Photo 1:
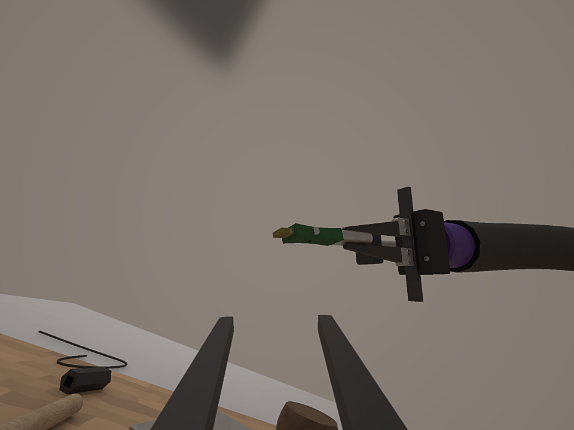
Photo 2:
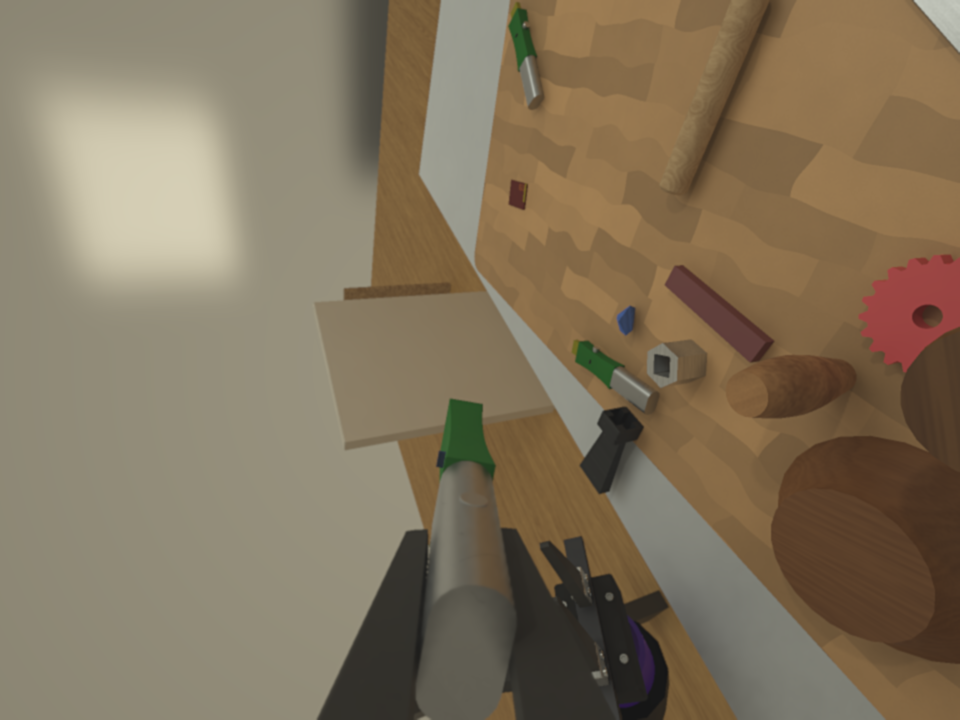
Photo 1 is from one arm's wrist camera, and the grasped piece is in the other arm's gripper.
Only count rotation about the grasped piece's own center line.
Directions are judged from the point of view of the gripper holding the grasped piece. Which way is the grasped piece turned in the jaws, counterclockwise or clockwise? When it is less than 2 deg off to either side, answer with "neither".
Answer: clockwise
